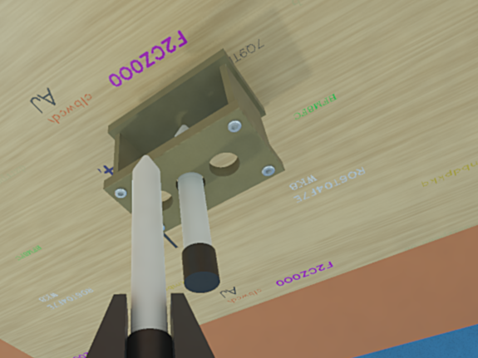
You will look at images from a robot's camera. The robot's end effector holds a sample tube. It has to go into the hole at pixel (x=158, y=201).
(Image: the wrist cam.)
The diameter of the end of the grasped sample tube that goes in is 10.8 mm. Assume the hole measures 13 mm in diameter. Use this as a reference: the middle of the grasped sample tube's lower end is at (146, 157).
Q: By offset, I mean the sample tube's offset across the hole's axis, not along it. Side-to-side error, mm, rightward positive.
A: -4.9 mm

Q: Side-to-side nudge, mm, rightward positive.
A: 4.9 mm

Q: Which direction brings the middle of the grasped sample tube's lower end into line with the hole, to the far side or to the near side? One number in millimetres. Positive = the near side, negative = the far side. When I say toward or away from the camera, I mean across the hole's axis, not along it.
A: -27.7

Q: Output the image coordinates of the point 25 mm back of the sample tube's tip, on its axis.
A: (146, 200)

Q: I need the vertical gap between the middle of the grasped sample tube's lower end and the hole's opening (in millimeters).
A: 3.3

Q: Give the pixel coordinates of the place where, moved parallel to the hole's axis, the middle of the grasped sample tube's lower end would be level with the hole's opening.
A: (145, 152)
